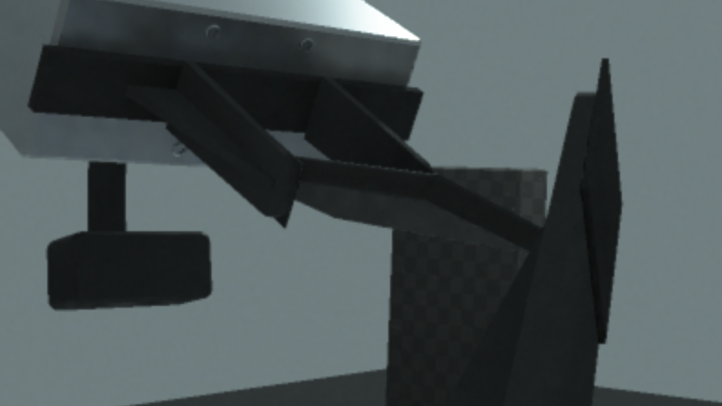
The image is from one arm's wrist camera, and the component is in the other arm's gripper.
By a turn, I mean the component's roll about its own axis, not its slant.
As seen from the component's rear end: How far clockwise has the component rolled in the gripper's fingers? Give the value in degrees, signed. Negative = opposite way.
-20.2
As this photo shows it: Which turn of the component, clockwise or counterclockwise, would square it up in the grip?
counterclockwise
